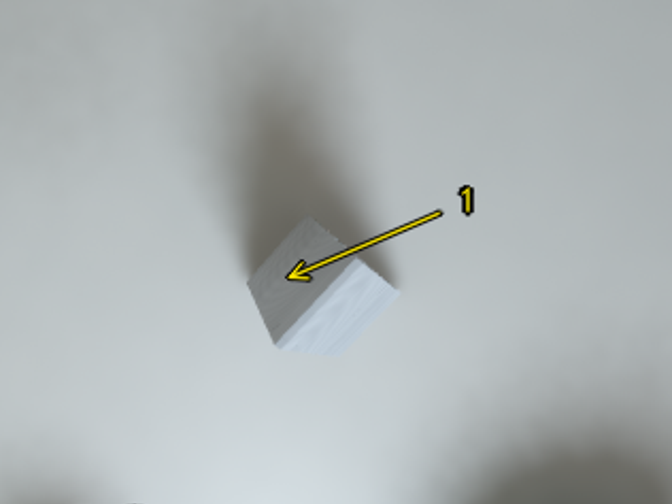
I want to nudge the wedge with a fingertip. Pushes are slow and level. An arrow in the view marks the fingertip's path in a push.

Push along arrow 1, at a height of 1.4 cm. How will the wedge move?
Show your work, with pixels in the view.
The push goes from [439, 213] to [289, 277].
In the view, it goes mostly left.
The center of mass is at [322, 293].
The push's line passes above the center of mass.
Pushing left, above the center of mass, turns it counterclockwise.
Answer: It slides, and turns counterclockwise by about 30° (seen from above).
